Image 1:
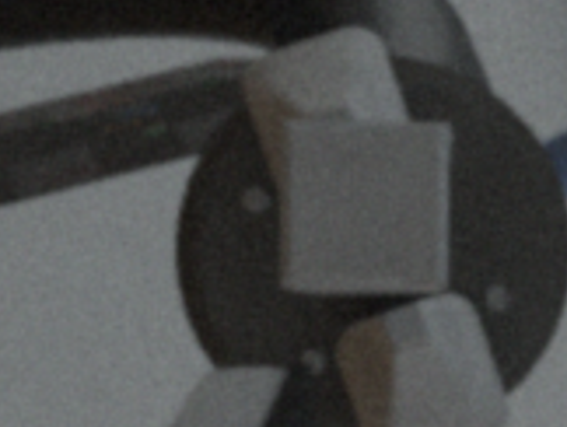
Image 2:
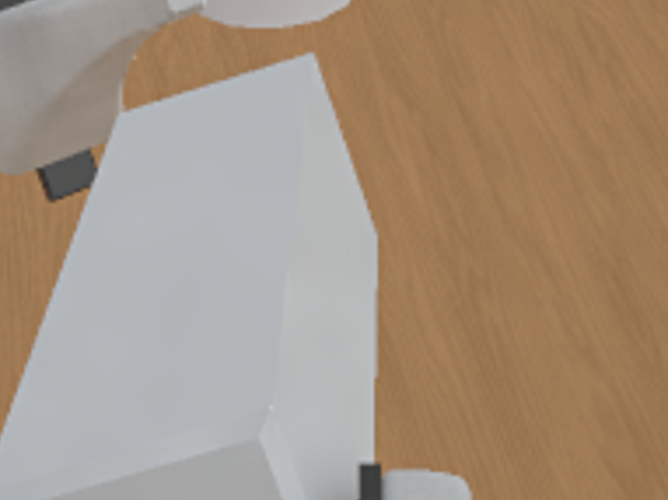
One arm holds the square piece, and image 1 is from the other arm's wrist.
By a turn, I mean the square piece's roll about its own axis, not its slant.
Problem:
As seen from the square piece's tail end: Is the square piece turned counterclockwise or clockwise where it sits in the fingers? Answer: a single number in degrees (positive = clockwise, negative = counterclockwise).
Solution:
-20
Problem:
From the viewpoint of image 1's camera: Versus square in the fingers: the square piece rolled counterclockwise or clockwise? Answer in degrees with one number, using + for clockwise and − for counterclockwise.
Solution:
+20
